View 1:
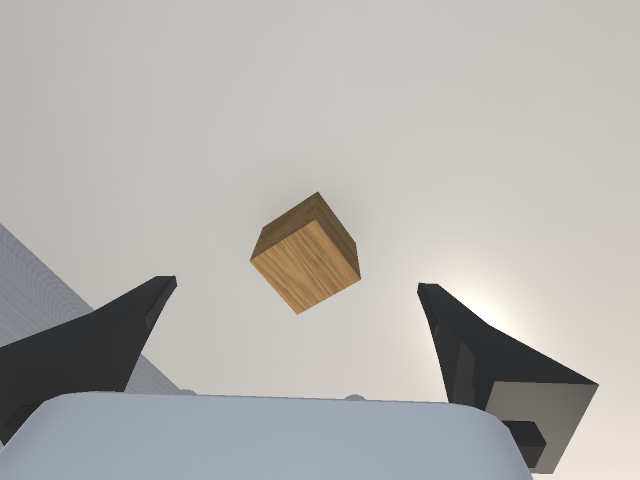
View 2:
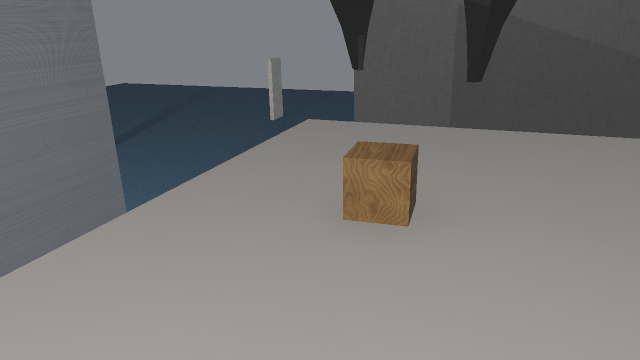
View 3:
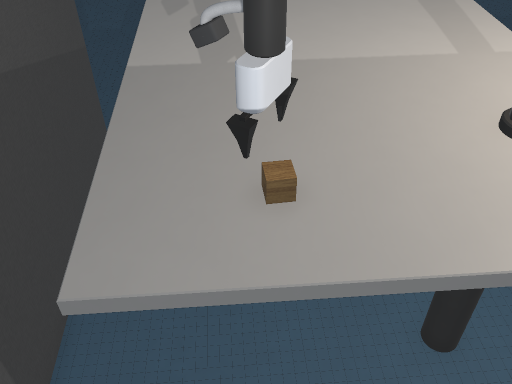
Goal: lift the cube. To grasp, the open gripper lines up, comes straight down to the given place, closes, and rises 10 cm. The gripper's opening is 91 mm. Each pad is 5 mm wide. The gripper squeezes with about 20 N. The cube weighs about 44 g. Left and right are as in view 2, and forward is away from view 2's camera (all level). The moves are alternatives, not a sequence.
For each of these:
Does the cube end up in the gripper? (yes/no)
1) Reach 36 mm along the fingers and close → no
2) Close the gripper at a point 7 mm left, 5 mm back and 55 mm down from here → no
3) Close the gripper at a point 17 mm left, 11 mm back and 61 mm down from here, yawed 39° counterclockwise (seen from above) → yes
